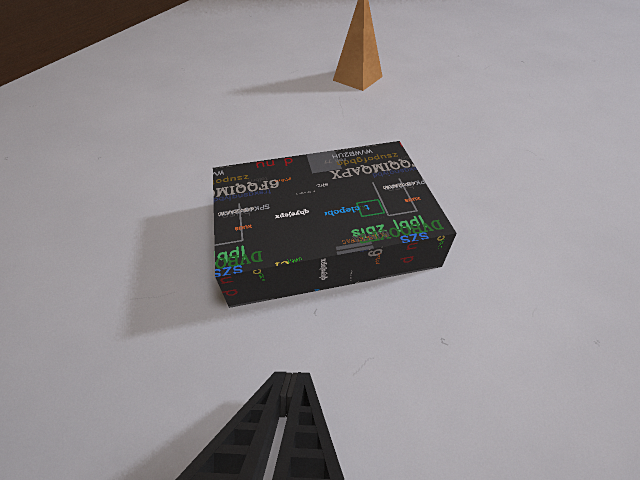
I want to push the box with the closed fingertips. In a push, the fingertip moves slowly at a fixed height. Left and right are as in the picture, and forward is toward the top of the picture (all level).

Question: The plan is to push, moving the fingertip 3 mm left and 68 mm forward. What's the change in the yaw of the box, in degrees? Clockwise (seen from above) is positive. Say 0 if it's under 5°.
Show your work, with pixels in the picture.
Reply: The push goes from (292, 382) to (293, 238).
In the picture, it goes mostly up.
The center of mass is at (323, 215).
The push's line passes left of the center of mass.
Pushing up, left of the center of mass, turns it clockwise.
Answer: 18
